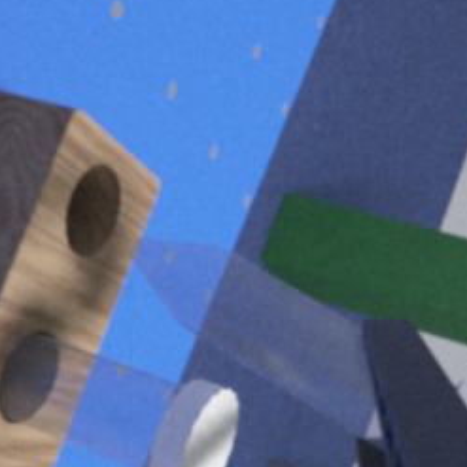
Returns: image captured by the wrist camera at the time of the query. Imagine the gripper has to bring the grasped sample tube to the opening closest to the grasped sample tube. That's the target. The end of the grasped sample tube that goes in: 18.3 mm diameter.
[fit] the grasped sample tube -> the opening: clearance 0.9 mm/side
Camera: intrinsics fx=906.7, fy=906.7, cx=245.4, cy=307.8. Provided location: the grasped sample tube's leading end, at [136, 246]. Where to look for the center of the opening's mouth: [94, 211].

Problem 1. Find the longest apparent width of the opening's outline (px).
95 px

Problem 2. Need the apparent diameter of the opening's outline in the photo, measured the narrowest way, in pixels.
52 px

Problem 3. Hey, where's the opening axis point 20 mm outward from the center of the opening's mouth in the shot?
[175, 234]

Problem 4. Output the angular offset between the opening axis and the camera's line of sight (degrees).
58 deg

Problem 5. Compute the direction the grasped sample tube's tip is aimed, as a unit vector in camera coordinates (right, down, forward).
[-0.84, -0.51, 0.18]

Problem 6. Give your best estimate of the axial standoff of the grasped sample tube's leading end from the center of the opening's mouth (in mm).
11.3 mm

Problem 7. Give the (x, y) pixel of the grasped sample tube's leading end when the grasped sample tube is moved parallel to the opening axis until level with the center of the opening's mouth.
[91, 232]

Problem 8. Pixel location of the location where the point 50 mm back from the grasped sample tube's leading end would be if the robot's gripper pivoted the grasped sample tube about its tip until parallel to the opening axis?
[361, 313]

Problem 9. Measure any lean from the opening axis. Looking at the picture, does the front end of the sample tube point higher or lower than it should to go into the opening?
higher

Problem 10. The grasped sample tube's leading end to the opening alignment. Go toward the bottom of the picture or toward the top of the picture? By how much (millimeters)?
Up, 4.5 mm

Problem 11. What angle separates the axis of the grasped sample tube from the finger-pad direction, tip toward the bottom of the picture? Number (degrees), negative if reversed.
-23

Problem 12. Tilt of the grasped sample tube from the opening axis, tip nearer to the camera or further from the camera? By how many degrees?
Nearer, 10 deg

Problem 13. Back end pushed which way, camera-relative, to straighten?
Toward the camera.
